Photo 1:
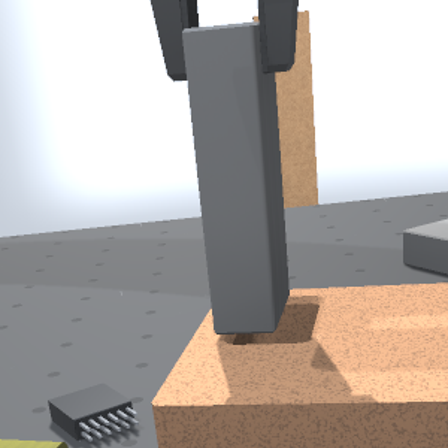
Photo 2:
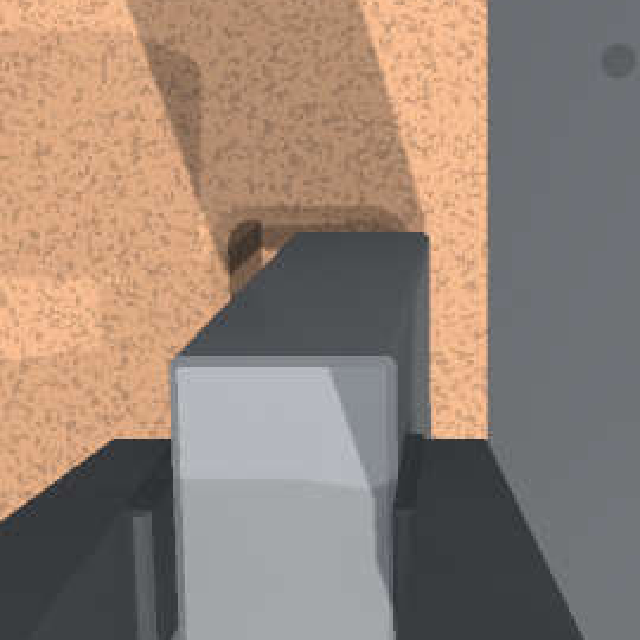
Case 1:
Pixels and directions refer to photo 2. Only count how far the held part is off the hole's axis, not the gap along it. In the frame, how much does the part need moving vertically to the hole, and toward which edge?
1 mm, toward the bottom edge
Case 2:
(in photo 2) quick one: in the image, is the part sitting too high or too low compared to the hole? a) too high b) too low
a
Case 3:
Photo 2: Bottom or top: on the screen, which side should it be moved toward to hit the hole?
bottom
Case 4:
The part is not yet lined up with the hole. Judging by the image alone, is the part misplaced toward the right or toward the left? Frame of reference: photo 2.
Toward the right
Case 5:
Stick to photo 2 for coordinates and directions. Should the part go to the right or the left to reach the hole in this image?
The left
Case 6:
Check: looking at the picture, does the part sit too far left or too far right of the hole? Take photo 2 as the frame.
Too far right
